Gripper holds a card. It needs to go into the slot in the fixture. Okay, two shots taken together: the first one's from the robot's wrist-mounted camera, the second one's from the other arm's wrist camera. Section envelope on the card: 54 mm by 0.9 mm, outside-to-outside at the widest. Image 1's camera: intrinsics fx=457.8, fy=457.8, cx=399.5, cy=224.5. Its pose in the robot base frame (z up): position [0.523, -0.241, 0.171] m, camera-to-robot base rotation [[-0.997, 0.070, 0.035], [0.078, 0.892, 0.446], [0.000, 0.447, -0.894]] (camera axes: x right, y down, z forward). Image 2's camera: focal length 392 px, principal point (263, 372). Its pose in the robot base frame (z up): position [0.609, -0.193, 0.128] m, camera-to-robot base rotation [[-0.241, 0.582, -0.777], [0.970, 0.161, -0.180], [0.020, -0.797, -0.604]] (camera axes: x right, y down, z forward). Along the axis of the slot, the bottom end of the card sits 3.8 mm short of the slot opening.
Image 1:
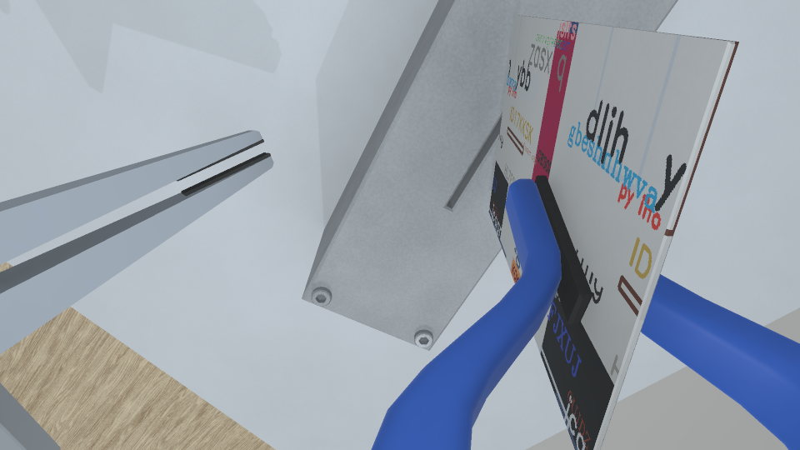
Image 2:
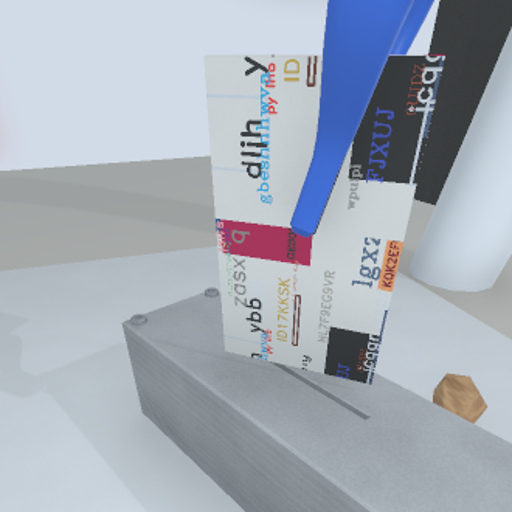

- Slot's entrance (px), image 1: (497, 130)
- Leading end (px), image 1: (502, 122)
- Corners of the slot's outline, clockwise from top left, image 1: (551, 36), (558, 40), (452, 209), (446, 206)
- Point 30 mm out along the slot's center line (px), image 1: (523, 164)
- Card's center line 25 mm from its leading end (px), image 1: (522, 148)
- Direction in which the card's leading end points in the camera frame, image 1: [0.03, -0.44, 0.90]
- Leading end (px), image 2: (294, 366)
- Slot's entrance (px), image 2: (302, 377)
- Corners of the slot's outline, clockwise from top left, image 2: (248, 347), (252, 345), (368, 414), (364, 418)
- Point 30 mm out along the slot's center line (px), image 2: (309, 301)
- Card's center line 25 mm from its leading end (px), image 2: (298, 303)
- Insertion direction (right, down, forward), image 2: [-0.02, 0.80, 0.60]
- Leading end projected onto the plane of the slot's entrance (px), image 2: (293, 375)
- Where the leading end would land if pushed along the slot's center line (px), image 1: (499, 119)
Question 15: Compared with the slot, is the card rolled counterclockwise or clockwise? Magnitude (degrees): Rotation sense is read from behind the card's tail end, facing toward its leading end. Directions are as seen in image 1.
Counterclockwise, 25.1°
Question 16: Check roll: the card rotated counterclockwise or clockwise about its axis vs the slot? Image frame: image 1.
Counterclockwise
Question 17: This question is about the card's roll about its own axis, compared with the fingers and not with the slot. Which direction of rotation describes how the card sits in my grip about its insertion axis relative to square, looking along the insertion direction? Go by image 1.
Clockwise
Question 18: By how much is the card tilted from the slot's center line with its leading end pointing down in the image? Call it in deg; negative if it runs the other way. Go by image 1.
0.6
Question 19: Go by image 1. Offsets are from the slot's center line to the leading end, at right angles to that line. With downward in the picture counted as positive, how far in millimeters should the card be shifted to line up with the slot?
+3.1 mm
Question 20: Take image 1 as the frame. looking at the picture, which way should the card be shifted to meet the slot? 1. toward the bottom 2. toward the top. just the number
1
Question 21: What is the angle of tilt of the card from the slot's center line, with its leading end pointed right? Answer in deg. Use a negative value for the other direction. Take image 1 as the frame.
1.4
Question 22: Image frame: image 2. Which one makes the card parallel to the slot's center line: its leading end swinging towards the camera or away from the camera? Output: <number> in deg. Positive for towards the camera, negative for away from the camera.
1.3
